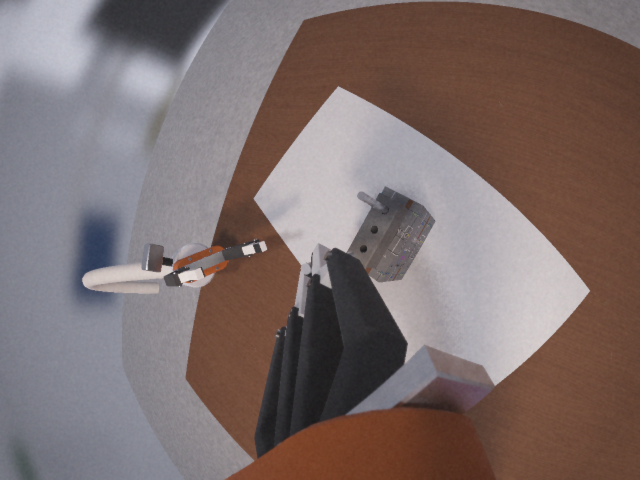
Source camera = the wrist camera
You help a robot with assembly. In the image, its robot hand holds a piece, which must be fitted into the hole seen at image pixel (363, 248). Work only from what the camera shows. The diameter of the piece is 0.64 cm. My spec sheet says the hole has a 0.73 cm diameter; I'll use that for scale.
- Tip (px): [351, 255]
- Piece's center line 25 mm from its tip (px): [339, 258]
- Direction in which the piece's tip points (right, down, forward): [0.45, -0.05, 0.89]
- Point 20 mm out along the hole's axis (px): [353, 246]
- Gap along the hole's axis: 26 mm
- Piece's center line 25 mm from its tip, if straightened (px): [335, 253]
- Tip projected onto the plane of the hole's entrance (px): [364, 256]
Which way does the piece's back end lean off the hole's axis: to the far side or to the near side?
Near side
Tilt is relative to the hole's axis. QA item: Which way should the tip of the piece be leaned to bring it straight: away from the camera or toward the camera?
The tip should be leaned 8° toward the camera.
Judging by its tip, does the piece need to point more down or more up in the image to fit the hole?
down
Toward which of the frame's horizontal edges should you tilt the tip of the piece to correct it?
Toward the bottom edge
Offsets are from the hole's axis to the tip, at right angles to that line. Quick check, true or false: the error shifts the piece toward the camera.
True
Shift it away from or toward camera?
Away
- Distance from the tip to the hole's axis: 8 mm
